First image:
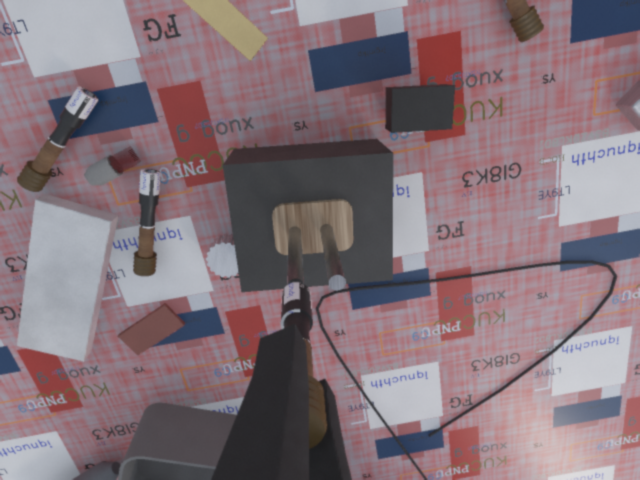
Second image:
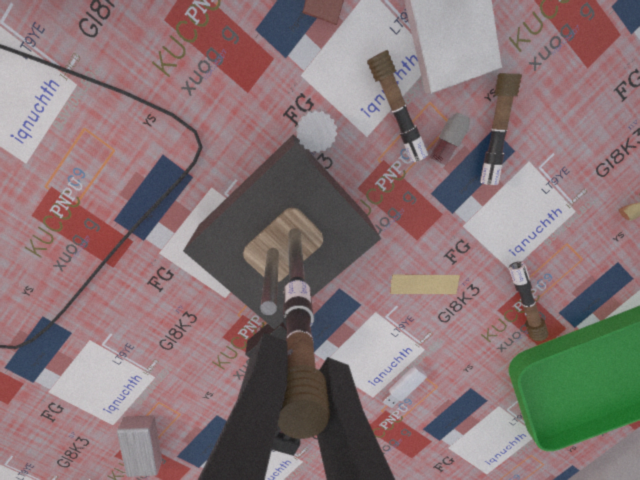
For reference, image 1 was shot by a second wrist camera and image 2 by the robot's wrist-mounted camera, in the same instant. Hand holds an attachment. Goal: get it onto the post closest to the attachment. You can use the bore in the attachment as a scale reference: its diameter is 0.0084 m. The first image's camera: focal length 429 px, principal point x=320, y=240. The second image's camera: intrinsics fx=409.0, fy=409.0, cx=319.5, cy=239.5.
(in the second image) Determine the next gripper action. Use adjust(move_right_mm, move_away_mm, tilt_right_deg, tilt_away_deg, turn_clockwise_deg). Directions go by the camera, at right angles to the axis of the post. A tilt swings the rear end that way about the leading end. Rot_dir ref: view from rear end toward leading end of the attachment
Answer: adjust(0.2, -0.3, 0, 0, 0)
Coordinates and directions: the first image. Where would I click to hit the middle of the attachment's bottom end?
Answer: x=296, y=294
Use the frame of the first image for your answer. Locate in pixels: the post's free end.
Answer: x=295, y=286
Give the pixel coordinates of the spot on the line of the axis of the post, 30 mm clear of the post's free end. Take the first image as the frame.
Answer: x=296, y=323
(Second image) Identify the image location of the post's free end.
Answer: x=297, y=283
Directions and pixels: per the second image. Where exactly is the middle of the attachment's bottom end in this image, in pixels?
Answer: x=297, y=292
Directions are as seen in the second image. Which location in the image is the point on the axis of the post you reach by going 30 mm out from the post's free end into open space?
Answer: x=298, y=318
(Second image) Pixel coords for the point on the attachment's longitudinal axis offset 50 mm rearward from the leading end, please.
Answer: x=300, y=363
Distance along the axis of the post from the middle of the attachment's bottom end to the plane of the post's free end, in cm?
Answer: 0.80 cm
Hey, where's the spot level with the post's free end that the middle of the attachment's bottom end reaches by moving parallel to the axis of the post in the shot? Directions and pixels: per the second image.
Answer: x=296, y=284
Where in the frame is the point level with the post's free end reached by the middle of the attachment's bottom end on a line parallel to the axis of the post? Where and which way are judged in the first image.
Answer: x=296, y=285
